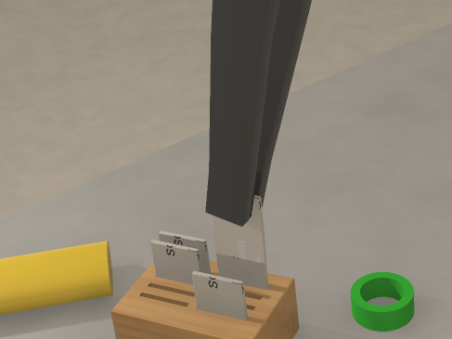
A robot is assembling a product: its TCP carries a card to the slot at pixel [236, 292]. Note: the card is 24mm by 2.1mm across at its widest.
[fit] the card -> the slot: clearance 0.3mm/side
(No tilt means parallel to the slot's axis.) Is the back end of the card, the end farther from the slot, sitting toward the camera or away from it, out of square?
Away from it
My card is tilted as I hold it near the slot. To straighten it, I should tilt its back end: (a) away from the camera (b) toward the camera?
b
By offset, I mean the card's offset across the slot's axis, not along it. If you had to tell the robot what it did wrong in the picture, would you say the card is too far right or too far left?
I'd say it's too far right.
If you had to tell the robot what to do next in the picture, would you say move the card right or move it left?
I'd say move it left.
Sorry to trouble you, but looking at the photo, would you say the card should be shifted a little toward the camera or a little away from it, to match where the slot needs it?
away
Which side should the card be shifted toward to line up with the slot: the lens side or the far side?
the far side
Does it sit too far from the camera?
No.
